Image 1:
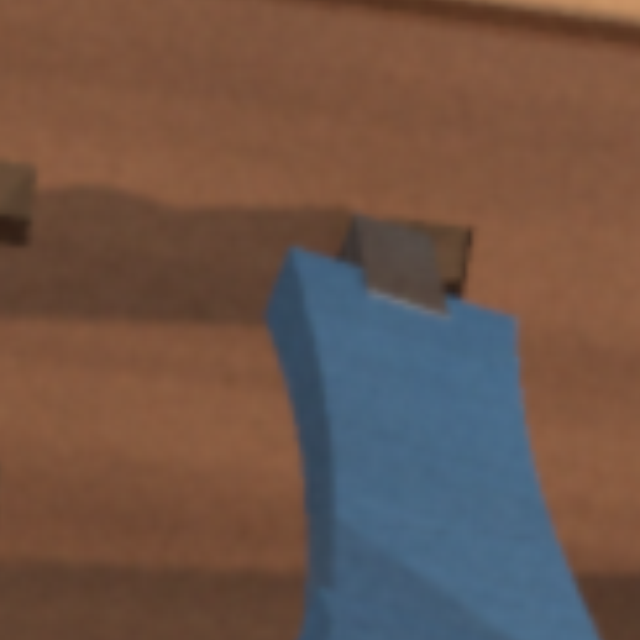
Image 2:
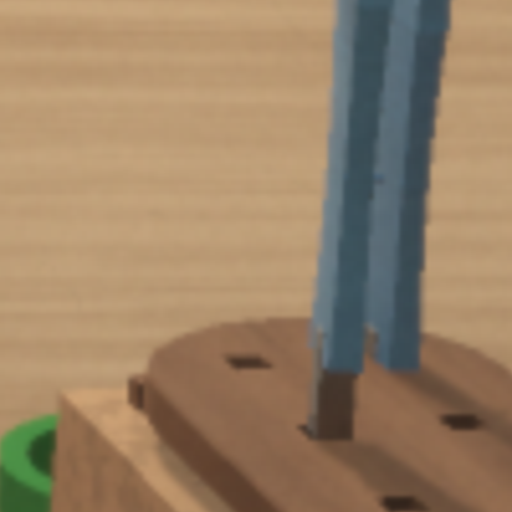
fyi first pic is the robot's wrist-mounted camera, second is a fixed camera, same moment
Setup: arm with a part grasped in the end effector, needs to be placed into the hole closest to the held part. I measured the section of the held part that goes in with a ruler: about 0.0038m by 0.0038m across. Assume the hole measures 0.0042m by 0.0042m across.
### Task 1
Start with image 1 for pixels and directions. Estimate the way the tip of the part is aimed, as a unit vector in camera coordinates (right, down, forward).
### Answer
[0.00, -0.30, 0.95]
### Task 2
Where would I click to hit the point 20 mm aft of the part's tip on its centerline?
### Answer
[409, 419]
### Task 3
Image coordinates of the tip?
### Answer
[378, 258]
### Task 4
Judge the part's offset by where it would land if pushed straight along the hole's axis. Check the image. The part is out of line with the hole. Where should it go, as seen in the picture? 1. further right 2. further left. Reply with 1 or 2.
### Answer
1
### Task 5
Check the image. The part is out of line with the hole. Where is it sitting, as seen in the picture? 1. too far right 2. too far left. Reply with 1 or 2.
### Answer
2
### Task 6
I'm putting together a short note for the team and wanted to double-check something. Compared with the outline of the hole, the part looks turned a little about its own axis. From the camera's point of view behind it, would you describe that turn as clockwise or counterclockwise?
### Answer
Clockwise
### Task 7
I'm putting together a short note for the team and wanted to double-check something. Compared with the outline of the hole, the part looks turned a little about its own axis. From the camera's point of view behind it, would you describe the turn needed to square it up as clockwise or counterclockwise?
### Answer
Counterclockwise
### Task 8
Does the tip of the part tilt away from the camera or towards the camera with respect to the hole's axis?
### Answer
towards
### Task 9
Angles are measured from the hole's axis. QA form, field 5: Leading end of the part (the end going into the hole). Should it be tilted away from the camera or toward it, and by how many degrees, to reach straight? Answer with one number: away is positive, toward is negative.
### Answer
3°
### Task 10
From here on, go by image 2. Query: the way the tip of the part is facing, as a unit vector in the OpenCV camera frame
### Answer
[-0.09, 0.96, 0.27]
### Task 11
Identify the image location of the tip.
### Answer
[329, 435]
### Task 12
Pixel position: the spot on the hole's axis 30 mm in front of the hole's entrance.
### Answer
[343, 142]
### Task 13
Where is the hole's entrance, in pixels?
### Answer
[322, 431]
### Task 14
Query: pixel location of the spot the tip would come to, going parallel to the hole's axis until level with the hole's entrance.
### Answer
[329, 438]
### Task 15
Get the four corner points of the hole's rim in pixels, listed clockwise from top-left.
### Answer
[294, 425], [333, 422], [349, 437], [310, 439]
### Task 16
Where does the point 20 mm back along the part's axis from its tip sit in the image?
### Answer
[345, 238]
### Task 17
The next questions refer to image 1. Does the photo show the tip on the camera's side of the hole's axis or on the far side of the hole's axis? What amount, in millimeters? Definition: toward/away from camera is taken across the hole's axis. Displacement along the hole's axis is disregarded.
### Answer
0.3 mm to the camera's side
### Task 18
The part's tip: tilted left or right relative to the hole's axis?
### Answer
left
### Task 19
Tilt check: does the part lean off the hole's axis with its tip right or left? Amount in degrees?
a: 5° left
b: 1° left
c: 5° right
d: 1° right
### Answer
a
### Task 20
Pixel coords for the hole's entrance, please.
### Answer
[423, 263]
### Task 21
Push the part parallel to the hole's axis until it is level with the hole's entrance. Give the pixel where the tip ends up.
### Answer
[378, 256]
